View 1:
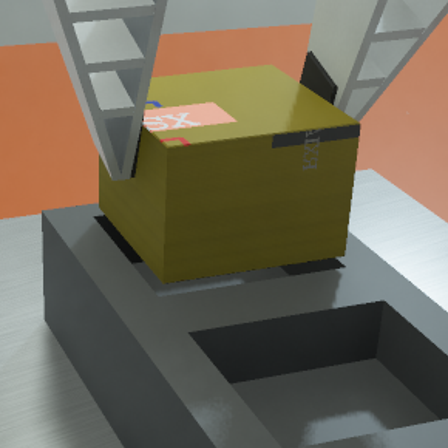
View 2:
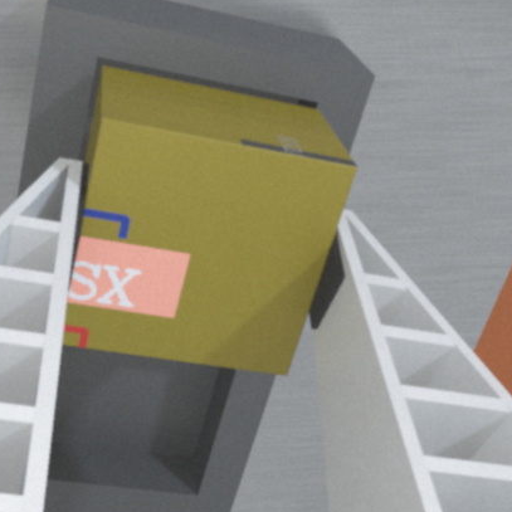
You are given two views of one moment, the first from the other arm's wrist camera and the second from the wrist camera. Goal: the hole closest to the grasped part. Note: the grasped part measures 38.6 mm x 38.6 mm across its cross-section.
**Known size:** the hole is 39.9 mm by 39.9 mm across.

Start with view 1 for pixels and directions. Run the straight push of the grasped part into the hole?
Yes. It's lined up and straight, so guide it straight in.
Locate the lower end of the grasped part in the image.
(216, 231)
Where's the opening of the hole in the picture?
(214, 240)
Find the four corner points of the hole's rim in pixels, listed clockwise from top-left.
(93, 216), (261, 193), (346, 267), (158, 296)
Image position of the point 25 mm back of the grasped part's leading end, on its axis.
(223, 114)
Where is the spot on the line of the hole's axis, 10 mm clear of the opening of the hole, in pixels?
(216, 195)
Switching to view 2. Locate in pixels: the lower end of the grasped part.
(188, 188)
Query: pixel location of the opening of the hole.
(185, 183)
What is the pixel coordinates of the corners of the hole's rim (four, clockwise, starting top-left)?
(97, 56), (318, 102), (260, 291), (60, 259)
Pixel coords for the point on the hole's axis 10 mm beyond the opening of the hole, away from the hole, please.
(189, 206)
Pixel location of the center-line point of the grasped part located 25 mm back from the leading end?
(201, 252)
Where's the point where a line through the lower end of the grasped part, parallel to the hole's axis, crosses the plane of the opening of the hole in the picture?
(187, 183)
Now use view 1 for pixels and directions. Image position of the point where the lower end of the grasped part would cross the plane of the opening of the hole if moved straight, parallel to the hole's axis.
(216, 240)
